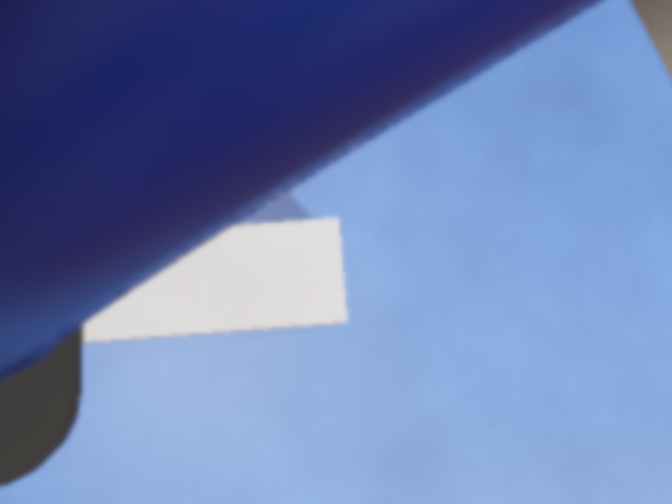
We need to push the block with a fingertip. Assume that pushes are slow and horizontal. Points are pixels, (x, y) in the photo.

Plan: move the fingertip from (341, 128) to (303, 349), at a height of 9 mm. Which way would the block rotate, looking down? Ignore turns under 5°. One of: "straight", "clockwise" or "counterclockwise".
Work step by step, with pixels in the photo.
In the photo, it goes mostly down.
The center of mass is at (204, 283).
The push's line passes right of the center of mass.
Pushing down, right of the center of mass, turns it clockwise.
Answer: clockwise
